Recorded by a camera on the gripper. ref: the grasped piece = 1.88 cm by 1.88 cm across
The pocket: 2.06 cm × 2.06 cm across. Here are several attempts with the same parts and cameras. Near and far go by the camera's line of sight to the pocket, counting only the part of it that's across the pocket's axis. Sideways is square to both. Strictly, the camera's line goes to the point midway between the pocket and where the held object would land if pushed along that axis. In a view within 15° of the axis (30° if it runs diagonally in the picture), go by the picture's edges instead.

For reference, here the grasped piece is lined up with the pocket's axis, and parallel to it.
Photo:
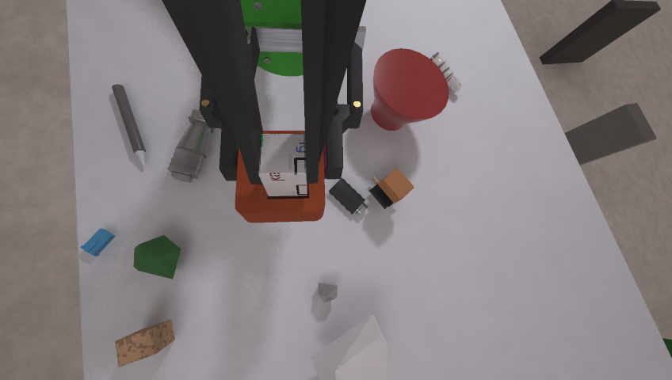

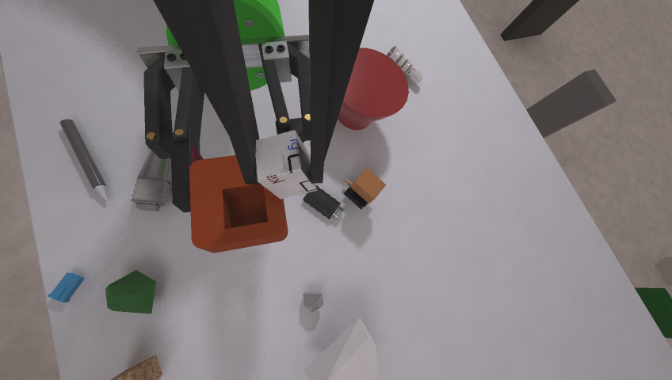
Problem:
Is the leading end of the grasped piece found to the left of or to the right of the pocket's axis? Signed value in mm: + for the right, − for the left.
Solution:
29
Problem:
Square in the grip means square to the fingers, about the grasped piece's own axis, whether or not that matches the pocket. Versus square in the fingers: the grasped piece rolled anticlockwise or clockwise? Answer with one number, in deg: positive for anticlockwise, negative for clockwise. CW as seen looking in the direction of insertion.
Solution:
8.0
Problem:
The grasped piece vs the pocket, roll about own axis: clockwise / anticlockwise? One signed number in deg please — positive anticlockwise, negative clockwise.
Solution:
-0.3
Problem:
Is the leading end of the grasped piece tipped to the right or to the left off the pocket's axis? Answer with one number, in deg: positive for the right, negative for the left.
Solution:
13.7
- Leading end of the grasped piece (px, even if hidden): x=296, y=178

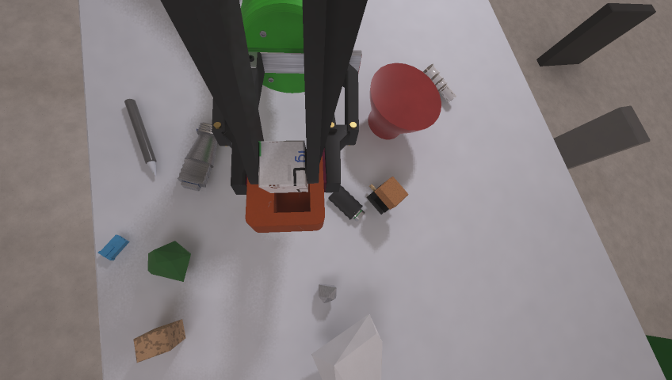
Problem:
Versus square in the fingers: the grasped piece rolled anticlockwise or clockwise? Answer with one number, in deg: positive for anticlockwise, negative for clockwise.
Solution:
0.3
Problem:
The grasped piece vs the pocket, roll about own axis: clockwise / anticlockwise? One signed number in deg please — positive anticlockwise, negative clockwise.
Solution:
-0.1
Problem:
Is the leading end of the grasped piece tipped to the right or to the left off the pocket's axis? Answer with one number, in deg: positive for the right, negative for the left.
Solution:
4.6
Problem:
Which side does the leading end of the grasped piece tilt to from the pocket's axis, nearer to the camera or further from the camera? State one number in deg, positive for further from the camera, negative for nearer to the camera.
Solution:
13.2
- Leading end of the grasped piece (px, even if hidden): x=289, y=174

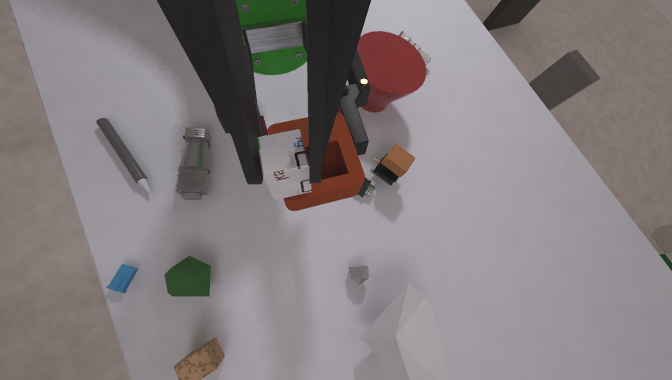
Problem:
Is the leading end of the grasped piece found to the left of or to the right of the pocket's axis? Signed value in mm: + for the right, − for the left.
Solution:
-19
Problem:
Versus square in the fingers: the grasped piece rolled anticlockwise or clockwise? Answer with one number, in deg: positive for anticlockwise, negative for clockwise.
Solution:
11.8
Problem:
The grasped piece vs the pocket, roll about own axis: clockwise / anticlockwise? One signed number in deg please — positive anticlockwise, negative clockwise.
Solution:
-1.5
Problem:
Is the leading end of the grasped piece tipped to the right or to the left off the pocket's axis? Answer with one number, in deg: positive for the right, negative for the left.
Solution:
1.7
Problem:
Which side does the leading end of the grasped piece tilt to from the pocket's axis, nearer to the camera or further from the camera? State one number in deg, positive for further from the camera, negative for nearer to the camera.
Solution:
-2.0
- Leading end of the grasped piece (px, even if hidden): x=289, y=179

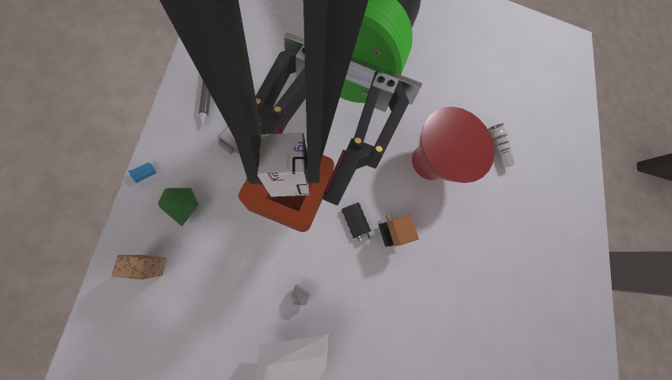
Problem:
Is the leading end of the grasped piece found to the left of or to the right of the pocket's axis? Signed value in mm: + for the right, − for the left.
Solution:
1
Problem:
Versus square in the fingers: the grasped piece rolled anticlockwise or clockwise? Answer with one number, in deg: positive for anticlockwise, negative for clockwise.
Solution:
0.0
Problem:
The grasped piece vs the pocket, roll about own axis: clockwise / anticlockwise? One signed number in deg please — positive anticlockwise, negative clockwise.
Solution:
24.5
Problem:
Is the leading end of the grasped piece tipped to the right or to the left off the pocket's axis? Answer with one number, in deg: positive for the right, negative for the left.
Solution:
3.7
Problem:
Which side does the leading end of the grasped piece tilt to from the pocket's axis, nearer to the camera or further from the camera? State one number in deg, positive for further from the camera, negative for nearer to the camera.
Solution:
-1.1
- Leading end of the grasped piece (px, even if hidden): x=290, y=178

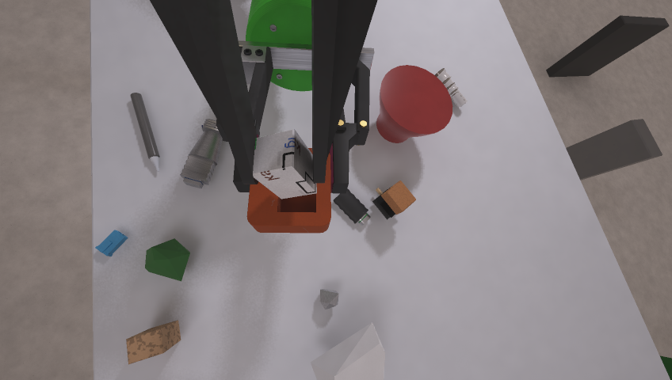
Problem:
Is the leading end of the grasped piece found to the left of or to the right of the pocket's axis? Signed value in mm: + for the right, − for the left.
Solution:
2
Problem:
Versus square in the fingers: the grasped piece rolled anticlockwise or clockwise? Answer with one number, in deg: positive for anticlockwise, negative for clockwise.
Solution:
-0.8
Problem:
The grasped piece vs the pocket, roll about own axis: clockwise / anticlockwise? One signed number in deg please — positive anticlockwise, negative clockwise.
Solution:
2.1
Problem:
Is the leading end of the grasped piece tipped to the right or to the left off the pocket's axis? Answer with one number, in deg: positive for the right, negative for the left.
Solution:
20.4
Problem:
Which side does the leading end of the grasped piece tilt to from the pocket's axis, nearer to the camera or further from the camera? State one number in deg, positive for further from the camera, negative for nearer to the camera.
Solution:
-6.6
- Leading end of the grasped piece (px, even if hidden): x=299, y=179

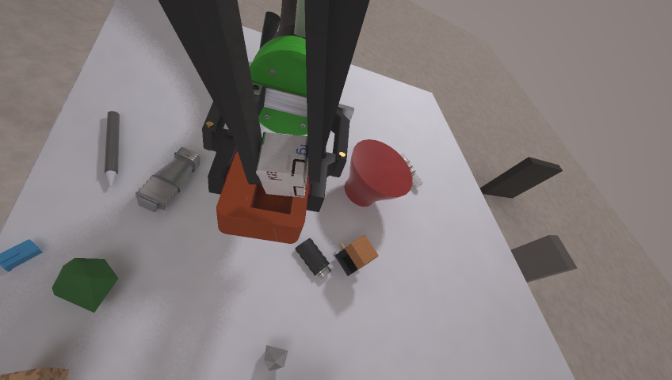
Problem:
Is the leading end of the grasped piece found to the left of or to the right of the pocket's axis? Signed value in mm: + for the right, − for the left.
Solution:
6
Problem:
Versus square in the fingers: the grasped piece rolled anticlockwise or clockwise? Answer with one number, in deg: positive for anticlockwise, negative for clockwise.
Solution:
-7.1
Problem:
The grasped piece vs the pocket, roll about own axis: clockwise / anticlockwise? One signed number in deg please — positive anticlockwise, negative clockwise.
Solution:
0.6
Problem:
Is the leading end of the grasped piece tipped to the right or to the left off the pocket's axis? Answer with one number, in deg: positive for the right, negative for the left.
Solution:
9.9
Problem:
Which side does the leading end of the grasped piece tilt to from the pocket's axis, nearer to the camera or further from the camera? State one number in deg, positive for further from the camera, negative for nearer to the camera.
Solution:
19.6
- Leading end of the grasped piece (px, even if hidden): x=288, y=178

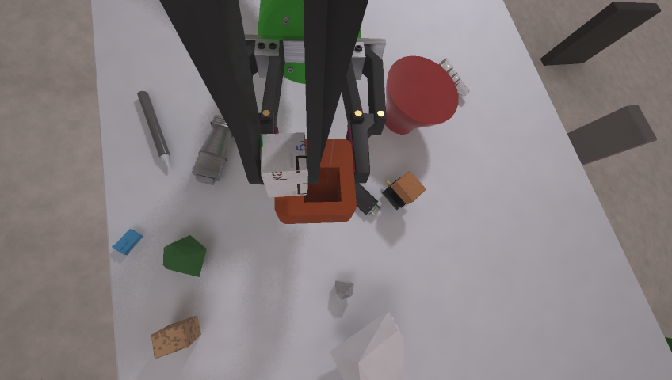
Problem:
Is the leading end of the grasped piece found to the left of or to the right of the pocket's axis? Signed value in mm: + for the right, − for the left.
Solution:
-18
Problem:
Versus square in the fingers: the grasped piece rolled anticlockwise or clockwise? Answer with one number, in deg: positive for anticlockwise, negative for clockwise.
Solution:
3.7
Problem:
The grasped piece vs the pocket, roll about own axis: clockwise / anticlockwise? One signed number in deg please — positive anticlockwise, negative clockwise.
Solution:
3.7
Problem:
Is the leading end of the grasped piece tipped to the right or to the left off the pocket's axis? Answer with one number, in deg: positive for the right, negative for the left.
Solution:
-1.6
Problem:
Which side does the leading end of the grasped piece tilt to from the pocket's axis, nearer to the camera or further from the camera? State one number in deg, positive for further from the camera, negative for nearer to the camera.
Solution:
-1.4
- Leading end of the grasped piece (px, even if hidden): x=287, y=179
